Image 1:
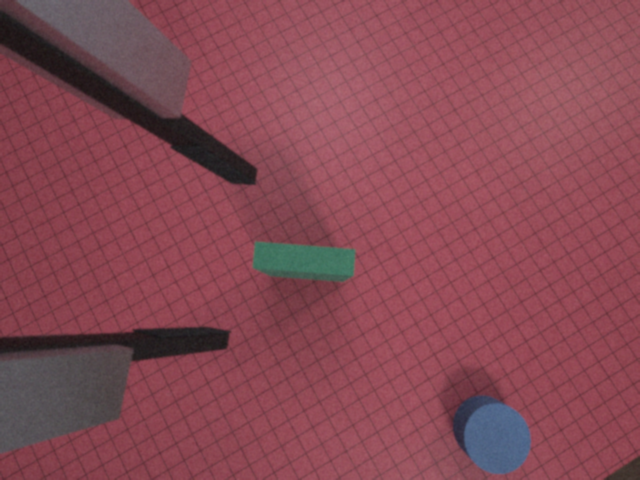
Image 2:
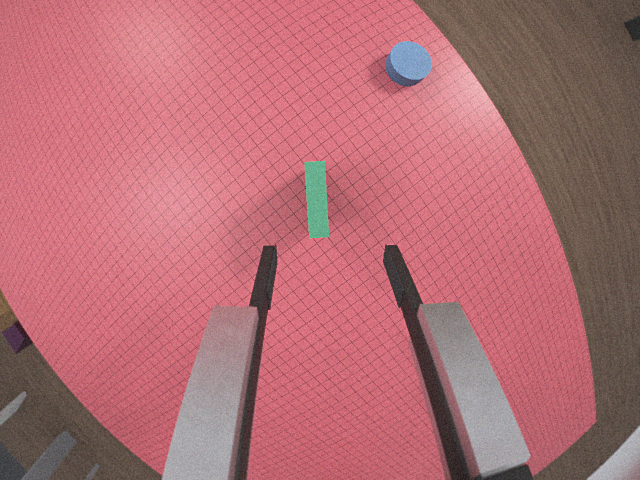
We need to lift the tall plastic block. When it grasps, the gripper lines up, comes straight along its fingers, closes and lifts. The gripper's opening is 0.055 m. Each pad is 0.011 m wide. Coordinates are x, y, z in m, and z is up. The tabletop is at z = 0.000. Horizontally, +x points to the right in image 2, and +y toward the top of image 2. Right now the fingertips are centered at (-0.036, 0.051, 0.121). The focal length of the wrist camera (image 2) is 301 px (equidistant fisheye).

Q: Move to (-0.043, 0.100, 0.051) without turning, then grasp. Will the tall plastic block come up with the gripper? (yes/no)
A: yes

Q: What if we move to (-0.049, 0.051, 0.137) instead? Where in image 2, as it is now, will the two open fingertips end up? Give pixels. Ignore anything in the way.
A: (243, 261) and (362, 260)

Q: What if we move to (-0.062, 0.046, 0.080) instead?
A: (244, 246) and (328, 246)

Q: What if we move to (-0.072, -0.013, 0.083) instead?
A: (235, 329) and (313, 331)

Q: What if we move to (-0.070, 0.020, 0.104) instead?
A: (226, 295) and (317, 297)
